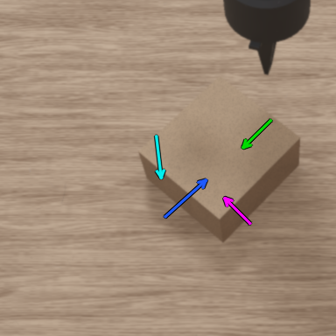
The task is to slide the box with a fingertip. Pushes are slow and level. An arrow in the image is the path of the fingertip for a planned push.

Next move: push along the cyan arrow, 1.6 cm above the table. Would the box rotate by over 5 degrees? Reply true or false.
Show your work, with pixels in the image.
The push goes from (156, 136) to (161, 177).
In the image, it goes mostly down.
The center of mass is at (221, 158). Projected to the push's height, it's at (222, 165).
The push's line passes left of the center of mass.
Pushing down, left of the center of mass, turns it counterclockwise.
Answer: true
